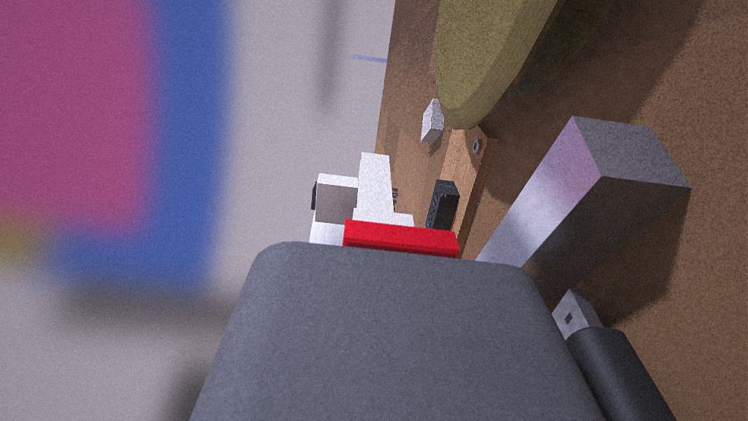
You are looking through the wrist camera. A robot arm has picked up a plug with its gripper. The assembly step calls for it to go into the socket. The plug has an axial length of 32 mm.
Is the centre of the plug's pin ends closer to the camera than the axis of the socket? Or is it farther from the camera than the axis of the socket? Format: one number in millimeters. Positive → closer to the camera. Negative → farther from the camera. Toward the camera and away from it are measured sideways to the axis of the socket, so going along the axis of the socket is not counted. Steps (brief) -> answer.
Tip at (394, 206), socket at (432, 209)
Gap along the axis ≈ 19.1 mm
Pushed straight in, it lands at (439, 212)
Its miss has a component of 7.0 px closer to the camera
Scale that way ≈ 0.57 px/mm
Offset = 7.0 / 0.57 = 12.3 mm
So: 12.3
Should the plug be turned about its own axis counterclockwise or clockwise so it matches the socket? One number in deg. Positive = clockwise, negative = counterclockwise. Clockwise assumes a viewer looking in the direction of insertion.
-3
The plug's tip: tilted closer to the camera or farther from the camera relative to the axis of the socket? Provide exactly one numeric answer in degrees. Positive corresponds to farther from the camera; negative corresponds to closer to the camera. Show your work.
If it were straight, the plug would be seen about 82° from end-on
It's seen about 82° from end-on
Its tail end leans 82 - 82 = 0°
So: 0
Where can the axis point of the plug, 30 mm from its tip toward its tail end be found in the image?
(322, 198)
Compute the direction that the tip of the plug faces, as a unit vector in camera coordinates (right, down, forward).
[0.99, 0.11, 0.08]
